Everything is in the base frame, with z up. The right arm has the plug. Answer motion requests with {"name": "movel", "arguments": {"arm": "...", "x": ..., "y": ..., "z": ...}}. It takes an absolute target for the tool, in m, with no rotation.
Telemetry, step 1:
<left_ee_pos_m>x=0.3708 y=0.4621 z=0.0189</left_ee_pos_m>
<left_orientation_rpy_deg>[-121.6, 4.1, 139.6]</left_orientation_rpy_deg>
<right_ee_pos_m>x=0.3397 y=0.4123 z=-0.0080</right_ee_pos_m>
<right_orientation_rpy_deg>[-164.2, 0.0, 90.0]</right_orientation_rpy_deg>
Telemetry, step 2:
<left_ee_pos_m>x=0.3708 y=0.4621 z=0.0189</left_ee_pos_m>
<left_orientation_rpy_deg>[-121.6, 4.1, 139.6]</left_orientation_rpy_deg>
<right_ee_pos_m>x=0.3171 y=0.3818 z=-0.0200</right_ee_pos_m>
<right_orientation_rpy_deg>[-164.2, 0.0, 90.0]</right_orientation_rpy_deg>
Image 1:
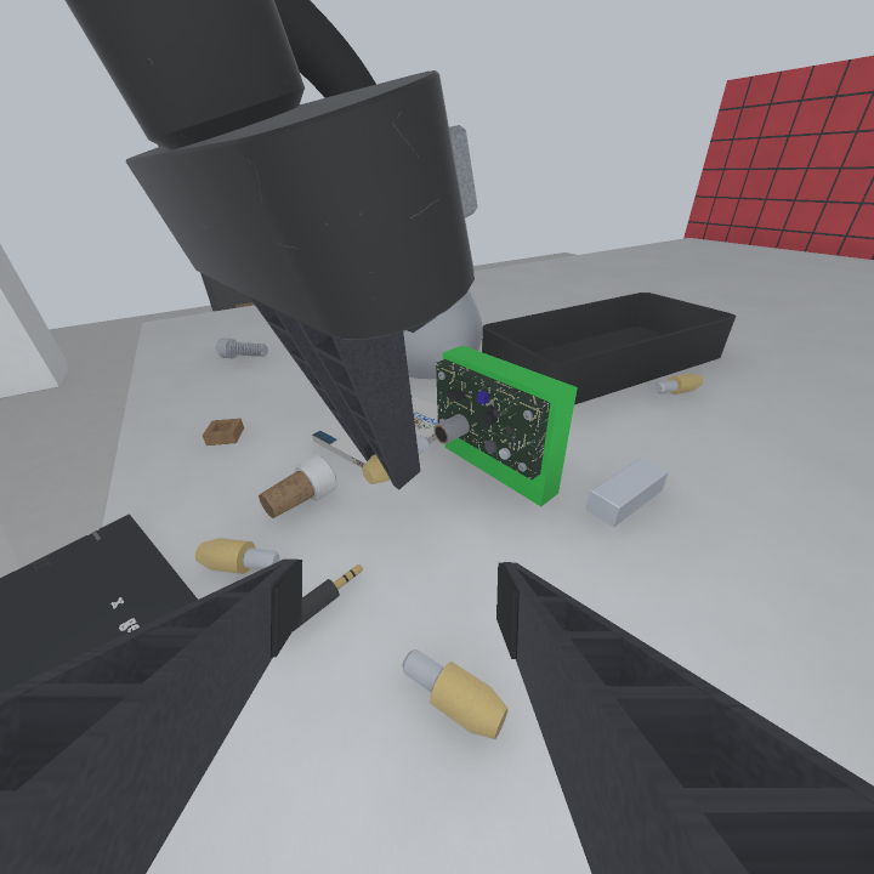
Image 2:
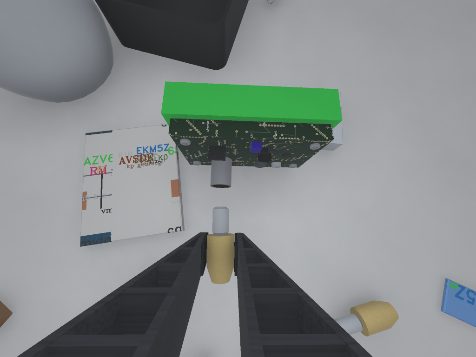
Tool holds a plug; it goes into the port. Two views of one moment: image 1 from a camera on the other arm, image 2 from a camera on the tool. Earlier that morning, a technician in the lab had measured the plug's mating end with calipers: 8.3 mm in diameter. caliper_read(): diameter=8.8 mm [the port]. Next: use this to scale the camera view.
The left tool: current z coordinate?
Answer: 0.0189
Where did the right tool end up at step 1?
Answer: x=0.3397 y=0.4123 z=-0.0080
